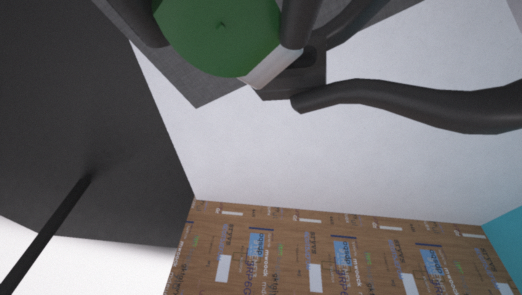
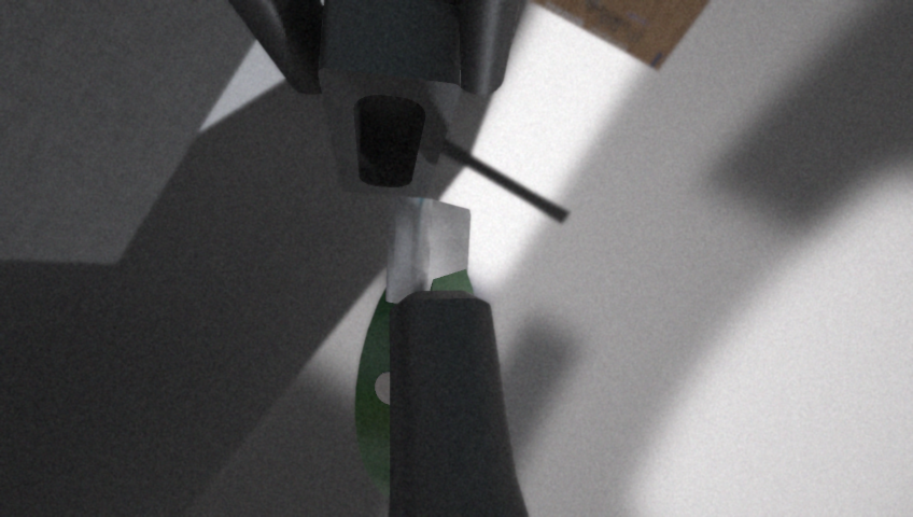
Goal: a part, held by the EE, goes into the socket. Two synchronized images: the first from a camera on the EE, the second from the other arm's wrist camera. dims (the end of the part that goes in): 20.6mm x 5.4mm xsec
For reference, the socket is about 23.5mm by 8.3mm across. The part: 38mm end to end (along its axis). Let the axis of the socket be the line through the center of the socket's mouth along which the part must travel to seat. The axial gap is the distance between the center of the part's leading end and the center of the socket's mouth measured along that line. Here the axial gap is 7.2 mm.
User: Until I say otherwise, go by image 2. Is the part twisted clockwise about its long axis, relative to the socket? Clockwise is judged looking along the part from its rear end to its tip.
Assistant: no

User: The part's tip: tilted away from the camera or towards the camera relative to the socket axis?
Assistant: towards

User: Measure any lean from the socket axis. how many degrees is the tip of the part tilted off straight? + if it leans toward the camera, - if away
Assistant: +19°

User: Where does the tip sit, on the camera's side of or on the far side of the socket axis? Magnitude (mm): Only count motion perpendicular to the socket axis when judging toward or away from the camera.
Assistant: far side, 1 mm

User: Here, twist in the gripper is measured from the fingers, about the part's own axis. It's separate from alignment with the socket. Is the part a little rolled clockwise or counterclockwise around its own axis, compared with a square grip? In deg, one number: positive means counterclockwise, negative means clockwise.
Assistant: 25

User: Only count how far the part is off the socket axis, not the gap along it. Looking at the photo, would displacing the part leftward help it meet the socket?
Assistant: Yes

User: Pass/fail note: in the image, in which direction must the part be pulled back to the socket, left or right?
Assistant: Left
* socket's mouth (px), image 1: (283,58)
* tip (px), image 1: (277,67)
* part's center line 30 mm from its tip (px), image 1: (205,6)
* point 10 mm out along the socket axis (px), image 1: (277,42)
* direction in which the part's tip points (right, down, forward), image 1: [0.59, 0.15, 0.80]
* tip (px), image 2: (437,204)
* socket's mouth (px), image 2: (387,151)
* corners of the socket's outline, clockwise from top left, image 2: (351,91), (429,100), (410,188), (359,185)
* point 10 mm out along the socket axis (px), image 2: (386,219)
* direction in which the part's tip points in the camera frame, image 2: [0.06, -1.00, -0.08]
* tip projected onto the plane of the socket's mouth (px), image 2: (436,157)
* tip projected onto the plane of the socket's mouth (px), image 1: (281,76)
